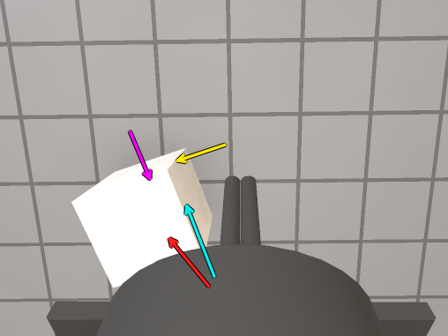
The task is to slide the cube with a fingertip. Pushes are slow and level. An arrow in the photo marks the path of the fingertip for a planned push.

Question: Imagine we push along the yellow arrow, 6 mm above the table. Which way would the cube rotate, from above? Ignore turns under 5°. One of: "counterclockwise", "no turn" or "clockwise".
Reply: counterclockwise
